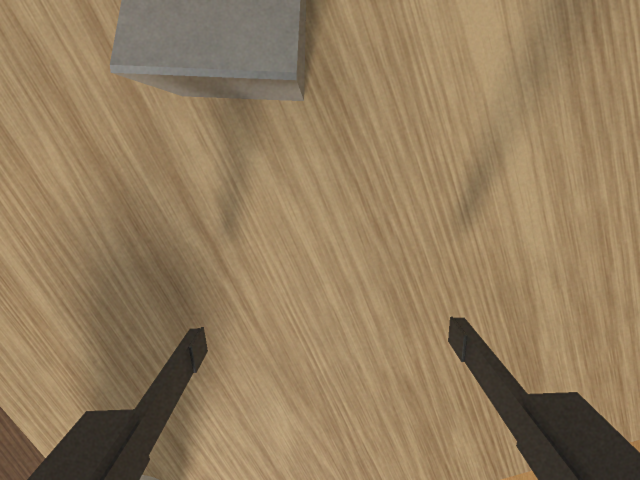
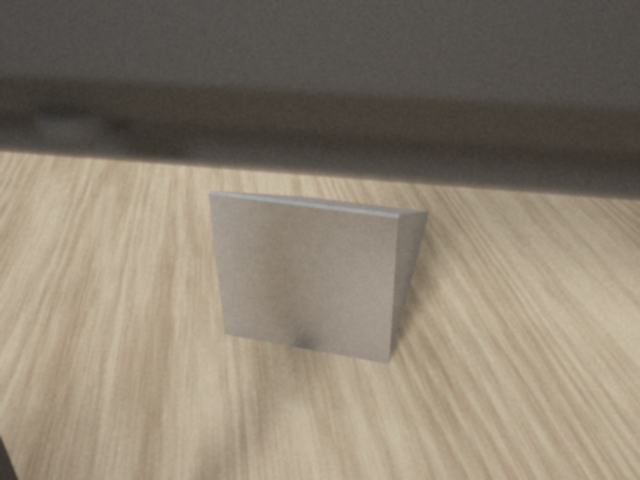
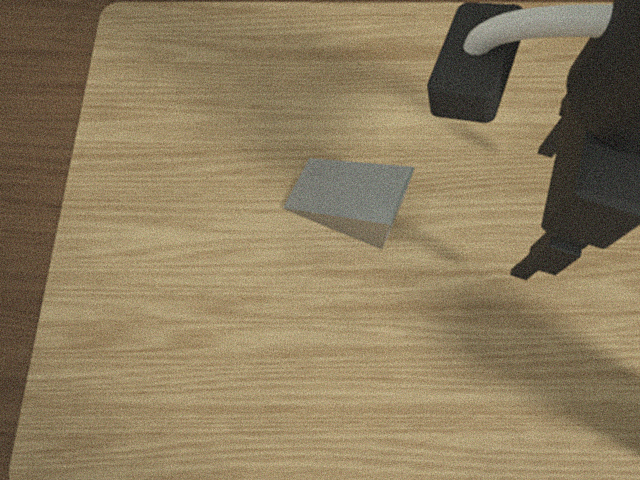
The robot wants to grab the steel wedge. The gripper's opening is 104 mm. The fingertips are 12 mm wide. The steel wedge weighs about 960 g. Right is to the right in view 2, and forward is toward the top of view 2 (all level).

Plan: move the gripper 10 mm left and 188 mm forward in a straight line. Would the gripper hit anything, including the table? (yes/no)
no
